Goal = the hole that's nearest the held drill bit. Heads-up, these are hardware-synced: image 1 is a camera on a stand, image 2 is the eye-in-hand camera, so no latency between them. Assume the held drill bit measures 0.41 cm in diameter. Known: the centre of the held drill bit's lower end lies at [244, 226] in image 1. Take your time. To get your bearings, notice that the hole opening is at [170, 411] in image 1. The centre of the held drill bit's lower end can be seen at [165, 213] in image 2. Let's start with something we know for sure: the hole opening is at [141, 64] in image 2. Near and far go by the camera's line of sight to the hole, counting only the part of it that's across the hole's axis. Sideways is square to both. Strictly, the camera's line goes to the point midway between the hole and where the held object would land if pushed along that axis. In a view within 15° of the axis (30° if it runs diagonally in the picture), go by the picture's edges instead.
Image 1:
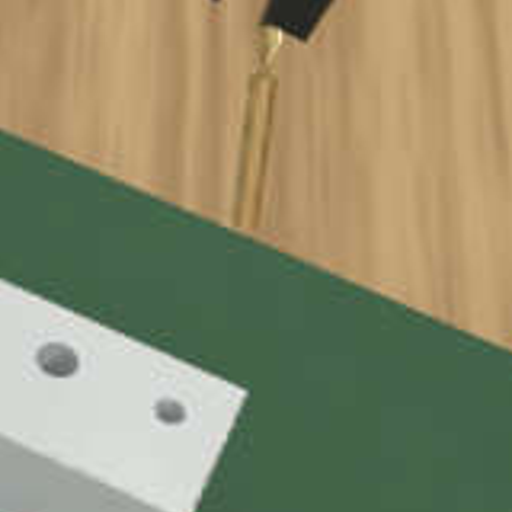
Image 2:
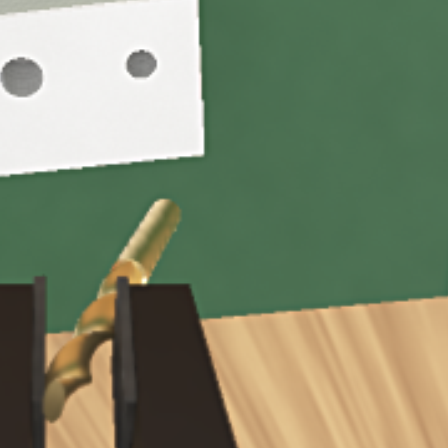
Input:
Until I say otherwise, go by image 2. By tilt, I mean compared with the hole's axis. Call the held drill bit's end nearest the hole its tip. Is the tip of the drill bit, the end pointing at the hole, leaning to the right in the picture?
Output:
Yes

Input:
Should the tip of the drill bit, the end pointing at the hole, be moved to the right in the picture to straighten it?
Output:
No

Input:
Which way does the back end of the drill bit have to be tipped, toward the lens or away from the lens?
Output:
Away from the lens

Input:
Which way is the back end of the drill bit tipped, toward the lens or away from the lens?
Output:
Toward the lens
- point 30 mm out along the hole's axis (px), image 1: [217, 295]
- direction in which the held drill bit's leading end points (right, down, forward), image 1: [-0.03, 0.89, 0.46]
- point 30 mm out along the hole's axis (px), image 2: [155, 152]
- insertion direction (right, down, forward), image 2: [0.00, -0.55, 0.84]
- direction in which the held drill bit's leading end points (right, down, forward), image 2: [0.27, -0.29, 0.92]
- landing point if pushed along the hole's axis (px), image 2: [141, 64]
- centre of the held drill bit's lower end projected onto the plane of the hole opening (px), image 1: [169, 411]
